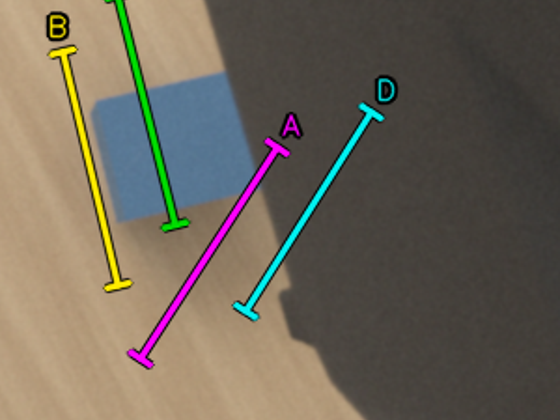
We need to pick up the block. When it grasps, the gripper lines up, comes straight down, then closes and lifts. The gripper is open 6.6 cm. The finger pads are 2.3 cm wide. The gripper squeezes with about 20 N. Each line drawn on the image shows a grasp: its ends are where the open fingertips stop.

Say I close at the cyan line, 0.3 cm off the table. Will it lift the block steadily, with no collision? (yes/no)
no
